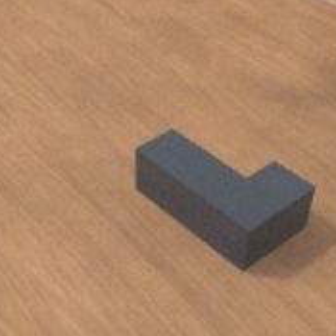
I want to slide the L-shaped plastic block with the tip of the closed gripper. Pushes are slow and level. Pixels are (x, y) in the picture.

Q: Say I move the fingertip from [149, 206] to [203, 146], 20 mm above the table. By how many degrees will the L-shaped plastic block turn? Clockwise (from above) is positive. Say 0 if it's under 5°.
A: 43
